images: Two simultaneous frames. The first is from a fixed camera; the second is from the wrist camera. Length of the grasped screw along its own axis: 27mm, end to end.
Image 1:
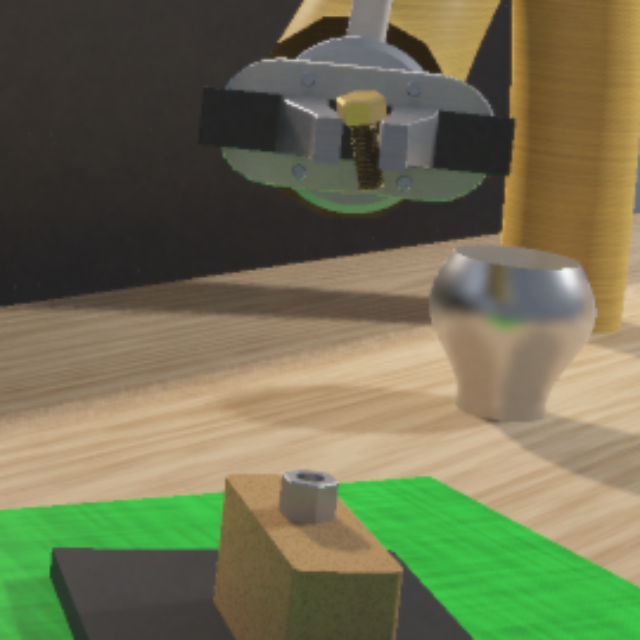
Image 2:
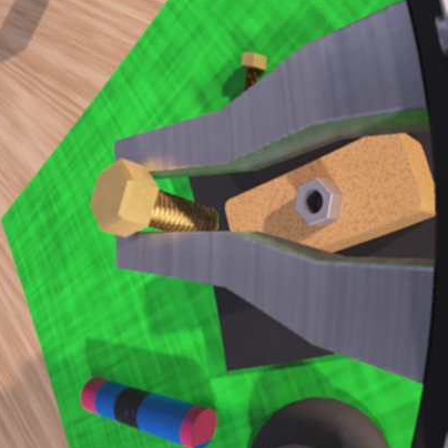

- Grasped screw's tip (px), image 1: (370,187)
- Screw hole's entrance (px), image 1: (310,477)
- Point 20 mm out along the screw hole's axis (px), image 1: (317,409)
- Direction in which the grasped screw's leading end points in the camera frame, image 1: [0.13, 0.96, 0.25]
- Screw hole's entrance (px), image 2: (312,201)
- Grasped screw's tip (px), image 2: (206,225)
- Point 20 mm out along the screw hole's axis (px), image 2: (288,198)
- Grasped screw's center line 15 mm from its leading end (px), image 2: (156,208)
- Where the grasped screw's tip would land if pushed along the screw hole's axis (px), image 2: (341,227)
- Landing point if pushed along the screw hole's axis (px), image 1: (341,468)
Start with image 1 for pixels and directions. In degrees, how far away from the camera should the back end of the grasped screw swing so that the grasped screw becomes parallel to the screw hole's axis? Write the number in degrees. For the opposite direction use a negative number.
10
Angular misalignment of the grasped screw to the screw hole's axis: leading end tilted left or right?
Right
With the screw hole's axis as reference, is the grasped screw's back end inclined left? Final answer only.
Yes
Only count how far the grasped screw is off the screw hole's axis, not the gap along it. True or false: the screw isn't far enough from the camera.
False
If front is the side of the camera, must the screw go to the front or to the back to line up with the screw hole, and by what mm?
To the front, 11.9 mm.
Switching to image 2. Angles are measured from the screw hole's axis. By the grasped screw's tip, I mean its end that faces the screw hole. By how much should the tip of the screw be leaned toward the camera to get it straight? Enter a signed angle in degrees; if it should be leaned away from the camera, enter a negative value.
-10°
